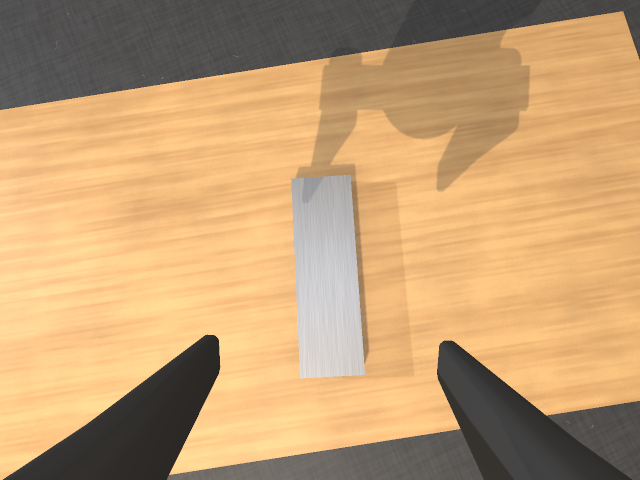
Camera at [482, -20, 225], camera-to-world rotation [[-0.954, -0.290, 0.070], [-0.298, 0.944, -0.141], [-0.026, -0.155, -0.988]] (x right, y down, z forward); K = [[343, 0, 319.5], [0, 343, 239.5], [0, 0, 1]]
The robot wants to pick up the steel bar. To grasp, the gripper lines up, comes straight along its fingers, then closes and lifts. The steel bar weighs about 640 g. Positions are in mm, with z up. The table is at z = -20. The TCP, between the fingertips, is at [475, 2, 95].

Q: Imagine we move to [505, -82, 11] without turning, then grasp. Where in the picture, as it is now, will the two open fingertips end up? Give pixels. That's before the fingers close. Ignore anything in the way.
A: [262, 189] and [385, 190]

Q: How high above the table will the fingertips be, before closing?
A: 31 mm

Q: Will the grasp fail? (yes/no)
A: yes

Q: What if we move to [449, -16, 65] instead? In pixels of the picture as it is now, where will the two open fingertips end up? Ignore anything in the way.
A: [306, 322] and [483, 326]

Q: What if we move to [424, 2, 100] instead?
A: [353, 403] and [591, 410]

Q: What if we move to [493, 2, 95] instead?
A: [175, 338] and [390, 343]

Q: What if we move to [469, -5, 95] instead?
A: [241, 338] and [459, 344]
